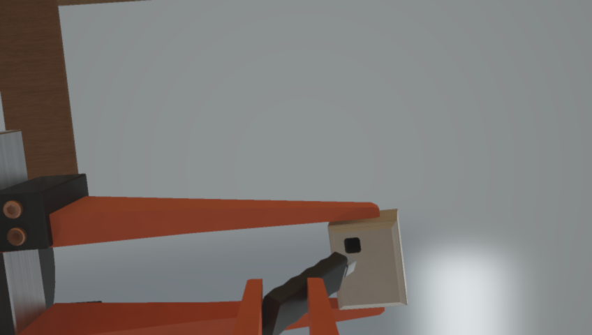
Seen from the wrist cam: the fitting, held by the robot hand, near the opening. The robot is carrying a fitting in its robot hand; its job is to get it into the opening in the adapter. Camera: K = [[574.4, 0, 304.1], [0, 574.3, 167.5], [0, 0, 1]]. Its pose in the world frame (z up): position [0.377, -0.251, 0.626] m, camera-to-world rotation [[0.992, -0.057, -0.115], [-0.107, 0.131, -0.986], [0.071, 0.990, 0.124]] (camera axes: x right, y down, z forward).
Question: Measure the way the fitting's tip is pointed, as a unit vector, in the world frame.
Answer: [0.40, -0.91, -0.01]

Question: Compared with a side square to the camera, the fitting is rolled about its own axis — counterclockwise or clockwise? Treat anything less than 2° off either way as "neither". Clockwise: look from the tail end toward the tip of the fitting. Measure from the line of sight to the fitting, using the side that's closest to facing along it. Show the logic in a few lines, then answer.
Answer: Across its tip, its midline runs from (343, 259) to (355, 265)
Square to the camera, that would run from (345, 256) to (353, 268)
So it's rolled about 35° counterclockwise
So: counterclockwise

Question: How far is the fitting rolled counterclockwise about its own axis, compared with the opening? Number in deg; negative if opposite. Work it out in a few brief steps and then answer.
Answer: Across its tip, its midline runs from (343, 259) to (355, 265)
Matched to the opening, that would run from (342, 262) to (355, 263)
So it's rolled about 24° clockwise
So: -24

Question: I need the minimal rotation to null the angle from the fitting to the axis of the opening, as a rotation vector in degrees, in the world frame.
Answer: [1, 1, -21]

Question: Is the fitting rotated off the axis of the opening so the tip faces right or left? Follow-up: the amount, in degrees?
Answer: right, 20°

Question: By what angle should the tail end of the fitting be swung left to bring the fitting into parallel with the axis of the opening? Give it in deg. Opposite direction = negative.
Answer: -20

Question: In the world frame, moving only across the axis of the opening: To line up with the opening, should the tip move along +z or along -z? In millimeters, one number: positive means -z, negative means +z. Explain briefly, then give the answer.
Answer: Move right ≈ -0.3 mm, along [0.95, 0.04, 0.30]
Move to the far side ≈ -1.4 mm, along [-0.30, -0.05, 0.95]
z: -0.3 × 0.3 + -1.4 × 0.95 = -1.4 mm
So: +1.4

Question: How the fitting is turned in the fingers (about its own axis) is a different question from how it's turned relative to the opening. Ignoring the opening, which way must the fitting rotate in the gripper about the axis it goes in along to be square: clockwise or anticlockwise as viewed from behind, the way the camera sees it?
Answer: anticlockwise

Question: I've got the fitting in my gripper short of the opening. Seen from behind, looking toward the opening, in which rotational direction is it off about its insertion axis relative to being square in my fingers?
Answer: Clockwise

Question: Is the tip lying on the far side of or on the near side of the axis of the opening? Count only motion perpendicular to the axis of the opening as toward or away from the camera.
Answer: far side

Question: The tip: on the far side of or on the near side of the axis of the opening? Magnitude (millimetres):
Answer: far side, 1.4 mm

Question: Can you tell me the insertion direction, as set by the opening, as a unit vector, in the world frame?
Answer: [0.05, -1.00, -0.03]

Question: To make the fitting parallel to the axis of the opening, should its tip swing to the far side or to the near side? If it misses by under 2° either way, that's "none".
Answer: far side

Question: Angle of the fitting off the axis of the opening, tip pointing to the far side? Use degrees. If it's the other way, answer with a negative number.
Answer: -5

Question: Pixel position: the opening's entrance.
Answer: (352, 245)

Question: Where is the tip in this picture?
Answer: (349, 262)

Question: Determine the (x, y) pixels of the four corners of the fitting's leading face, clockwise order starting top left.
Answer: (344, 253), (357, 259), (353, 272), (341, 266)

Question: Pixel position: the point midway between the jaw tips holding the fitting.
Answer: (285, 288)

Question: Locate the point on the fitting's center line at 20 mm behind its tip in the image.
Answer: (315, 285)

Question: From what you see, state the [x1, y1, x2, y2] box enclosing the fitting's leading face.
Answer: [341, 253, 357, 272]

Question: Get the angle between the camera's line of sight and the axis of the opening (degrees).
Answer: 18°

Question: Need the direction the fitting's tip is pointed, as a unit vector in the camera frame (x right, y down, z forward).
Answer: [0.50, -0.15, 0.85]

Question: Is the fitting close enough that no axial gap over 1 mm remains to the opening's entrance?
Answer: no

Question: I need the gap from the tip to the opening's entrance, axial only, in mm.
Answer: 12.1 mm

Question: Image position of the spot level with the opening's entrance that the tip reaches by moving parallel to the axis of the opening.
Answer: (352, 249)

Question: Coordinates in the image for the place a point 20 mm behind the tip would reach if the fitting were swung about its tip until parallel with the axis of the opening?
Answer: (342, 288)

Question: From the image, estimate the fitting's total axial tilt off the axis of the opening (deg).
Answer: 21°
